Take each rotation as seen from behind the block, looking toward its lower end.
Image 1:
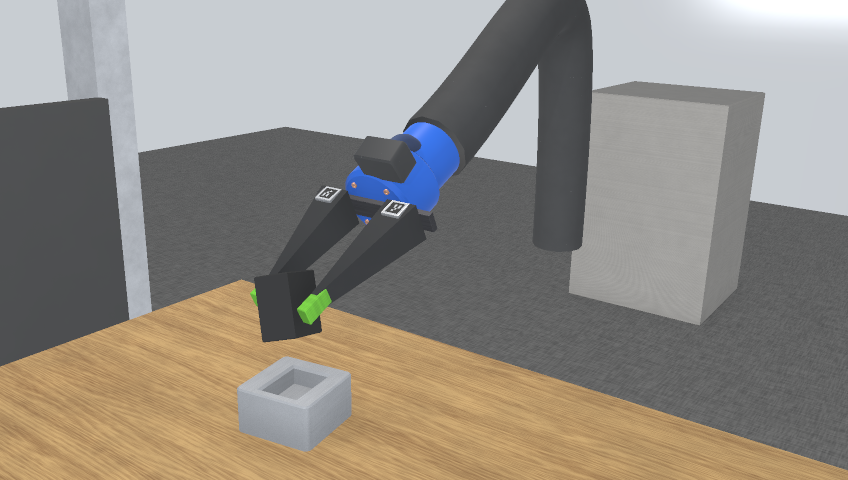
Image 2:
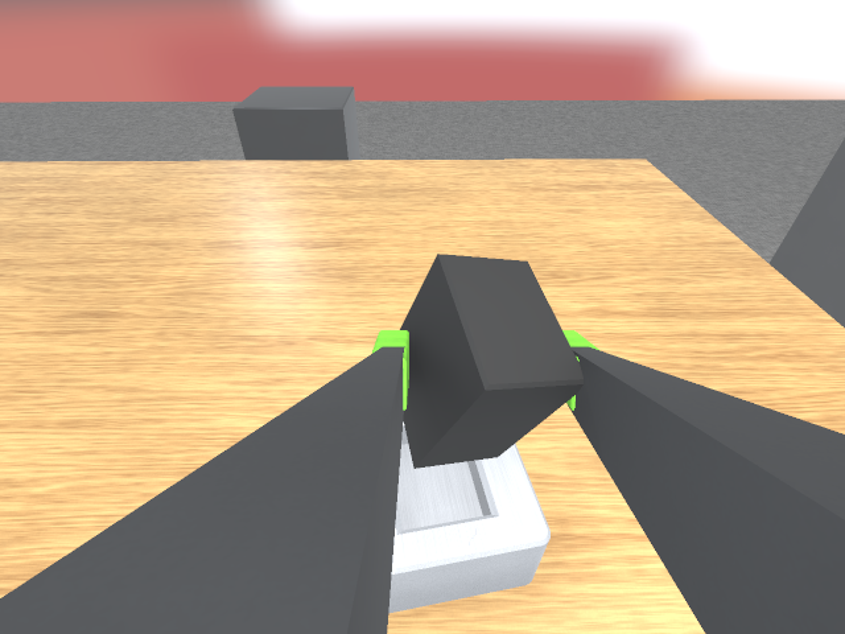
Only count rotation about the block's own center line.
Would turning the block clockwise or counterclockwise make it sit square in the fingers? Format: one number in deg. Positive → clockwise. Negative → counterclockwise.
14

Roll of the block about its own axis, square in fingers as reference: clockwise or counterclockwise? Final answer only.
counterclockwise

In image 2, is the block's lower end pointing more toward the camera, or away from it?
away
